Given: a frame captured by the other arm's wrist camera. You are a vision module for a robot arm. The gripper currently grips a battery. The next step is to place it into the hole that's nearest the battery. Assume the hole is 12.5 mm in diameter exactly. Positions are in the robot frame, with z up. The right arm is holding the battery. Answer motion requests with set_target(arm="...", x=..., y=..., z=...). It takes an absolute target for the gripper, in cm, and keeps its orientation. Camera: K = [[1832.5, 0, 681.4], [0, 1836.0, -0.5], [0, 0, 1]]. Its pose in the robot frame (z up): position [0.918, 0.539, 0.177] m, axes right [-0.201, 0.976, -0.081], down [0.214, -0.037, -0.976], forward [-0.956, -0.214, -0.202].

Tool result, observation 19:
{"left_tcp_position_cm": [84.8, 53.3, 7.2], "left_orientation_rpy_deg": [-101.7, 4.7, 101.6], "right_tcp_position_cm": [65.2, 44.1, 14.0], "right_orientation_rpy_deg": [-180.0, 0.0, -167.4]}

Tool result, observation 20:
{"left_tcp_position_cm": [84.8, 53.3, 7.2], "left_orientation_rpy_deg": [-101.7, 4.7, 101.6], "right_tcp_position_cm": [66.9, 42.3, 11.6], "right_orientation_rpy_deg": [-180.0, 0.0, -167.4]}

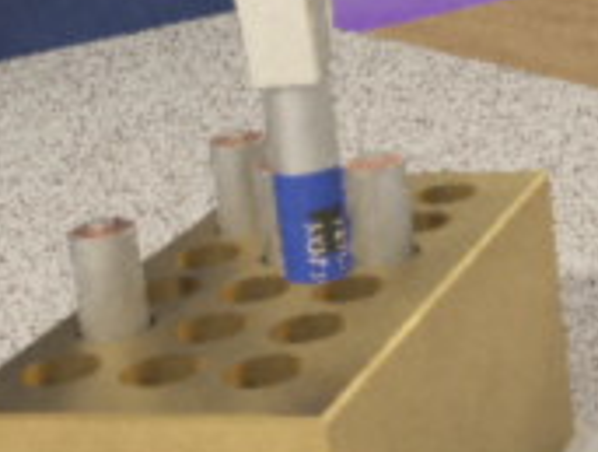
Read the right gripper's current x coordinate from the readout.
66.9 cm
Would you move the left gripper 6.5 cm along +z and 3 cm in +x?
set_target(arm="left", x=87.8, y=53.3, z=13.7)
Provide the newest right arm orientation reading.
[-180.0, 0.0, -167.4]
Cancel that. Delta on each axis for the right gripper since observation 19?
[1.7, -1.8, -2.4]
